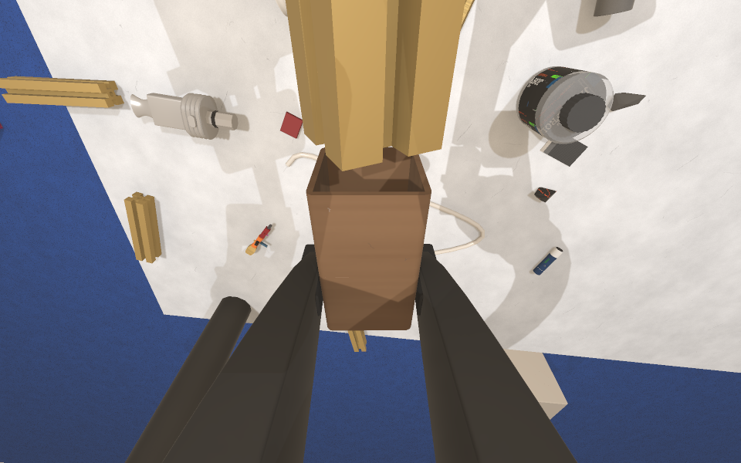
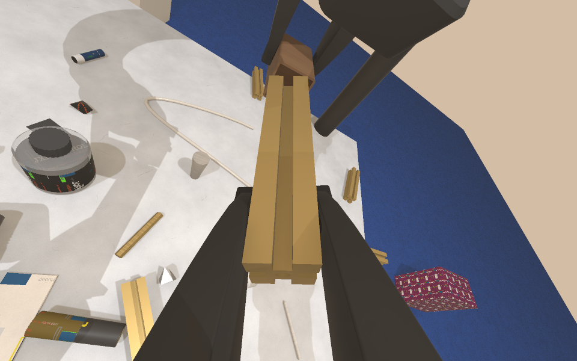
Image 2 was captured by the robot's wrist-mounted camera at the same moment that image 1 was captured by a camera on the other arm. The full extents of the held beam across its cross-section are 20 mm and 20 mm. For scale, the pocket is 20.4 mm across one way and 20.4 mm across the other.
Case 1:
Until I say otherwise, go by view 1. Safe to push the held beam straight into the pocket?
Not yet. Roll the held beam 28° clockwise, as seen from its rear end. Then guide it straight in.
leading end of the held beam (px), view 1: [368, 141]
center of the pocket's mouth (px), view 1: [368, 167]
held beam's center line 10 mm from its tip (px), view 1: [368, 84]
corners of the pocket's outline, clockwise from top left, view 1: [326, 149], [411, 148], [425, 191], [312, 191]
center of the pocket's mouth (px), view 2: [288, 88]
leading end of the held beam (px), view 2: [288, 93]
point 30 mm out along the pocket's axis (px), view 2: [287, 120]
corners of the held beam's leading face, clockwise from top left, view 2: [269, 75], [307, 76], [305, 109], [271, 109]
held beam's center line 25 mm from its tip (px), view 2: [287, 121]
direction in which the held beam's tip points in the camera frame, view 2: [0.02, -0.78, 0.62]
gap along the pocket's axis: 5.6 mm
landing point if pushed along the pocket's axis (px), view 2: [288, 88]
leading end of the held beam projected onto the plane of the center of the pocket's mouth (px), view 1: [368, 167]
